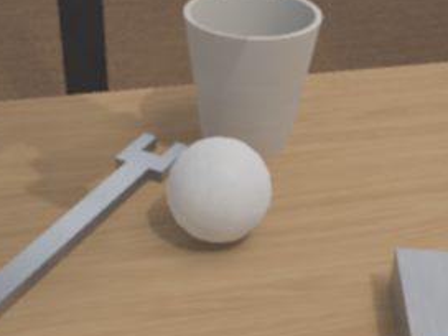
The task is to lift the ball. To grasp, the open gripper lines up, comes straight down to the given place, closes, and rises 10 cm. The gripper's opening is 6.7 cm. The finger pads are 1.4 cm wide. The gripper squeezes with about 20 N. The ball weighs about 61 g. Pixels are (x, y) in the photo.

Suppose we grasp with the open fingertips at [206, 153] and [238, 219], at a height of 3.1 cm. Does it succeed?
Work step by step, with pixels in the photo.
Way in: clear.
The fingers overlap it by 2.6 cm from their tips.
Width at the pads: 5.6 cm
Once gripped, the pads press on it about 10° from head-on.
Weight: about 61 g
Center of mass: [218, 189], 0.1 cm horizontally from the middle of where it's gripped
The pads can hold that.
Answer: Yes.
